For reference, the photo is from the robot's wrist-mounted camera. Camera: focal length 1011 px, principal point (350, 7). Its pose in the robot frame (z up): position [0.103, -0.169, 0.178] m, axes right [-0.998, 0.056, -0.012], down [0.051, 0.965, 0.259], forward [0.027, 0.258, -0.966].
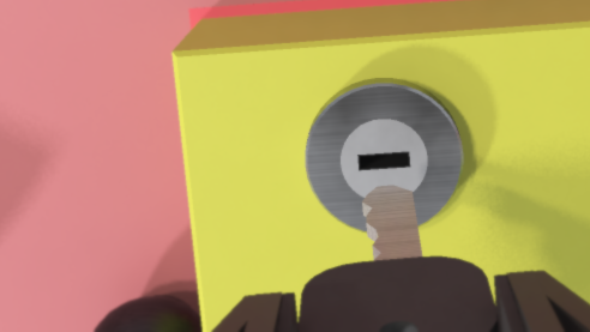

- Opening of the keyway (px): (384, 160)
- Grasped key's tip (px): (385, 192)
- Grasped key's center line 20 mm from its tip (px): (391, 253)
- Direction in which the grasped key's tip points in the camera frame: [0.00, -0.20, 0.98]
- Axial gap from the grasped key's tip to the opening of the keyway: 11.8 mm
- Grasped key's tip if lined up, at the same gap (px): (385, 187)
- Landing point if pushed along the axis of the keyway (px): (384, 165)

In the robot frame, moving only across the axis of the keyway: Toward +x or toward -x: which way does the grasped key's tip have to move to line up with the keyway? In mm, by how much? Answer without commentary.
0.0 mm

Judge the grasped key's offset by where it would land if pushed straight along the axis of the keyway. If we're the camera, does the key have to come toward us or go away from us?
toward us

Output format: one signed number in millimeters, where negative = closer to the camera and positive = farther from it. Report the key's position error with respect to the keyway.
0.7

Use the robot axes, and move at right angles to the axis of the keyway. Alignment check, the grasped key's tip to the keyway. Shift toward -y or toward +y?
-y

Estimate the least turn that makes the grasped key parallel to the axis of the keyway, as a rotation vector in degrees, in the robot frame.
[1, 1, 0]

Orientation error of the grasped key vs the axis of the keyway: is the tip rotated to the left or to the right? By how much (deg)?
1° left

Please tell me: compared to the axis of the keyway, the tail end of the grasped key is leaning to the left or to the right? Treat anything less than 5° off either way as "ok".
ok

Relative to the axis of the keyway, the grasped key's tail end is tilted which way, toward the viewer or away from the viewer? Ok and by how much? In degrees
1° away

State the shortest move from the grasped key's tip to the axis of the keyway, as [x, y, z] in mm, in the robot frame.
[0.0, -0.7, -0.1]
